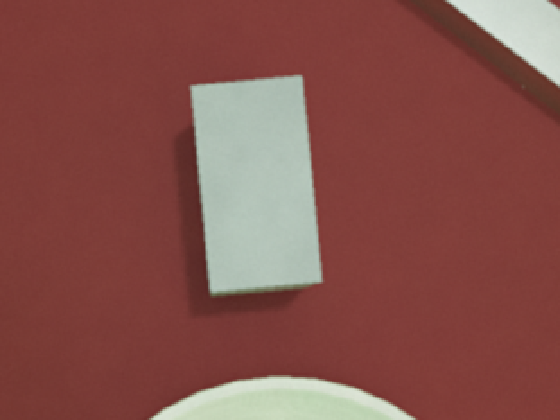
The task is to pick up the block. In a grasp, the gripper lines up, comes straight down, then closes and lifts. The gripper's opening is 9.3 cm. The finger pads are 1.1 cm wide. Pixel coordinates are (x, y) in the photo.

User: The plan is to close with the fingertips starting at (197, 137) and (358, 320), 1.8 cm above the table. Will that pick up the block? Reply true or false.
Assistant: false
